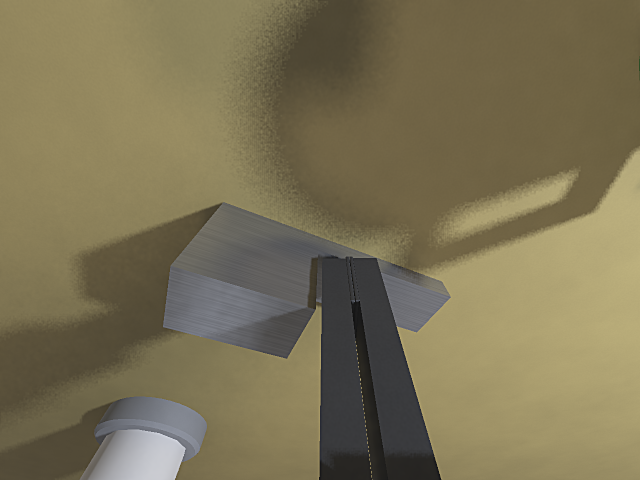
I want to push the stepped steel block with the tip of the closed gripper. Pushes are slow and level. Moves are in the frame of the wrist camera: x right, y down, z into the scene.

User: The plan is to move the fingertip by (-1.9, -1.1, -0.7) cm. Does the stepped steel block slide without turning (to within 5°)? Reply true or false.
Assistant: false

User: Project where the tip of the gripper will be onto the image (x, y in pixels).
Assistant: (304, 253)

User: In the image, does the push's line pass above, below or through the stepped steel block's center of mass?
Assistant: Above it

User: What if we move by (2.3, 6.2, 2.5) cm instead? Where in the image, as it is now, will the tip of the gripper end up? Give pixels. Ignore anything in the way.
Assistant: (385, 381)

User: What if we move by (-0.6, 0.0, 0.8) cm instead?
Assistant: (334, 274)

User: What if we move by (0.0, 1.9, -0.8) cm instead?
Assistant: (350, 325)

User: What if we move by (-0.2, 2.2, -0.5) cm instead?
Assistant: (344, 328)
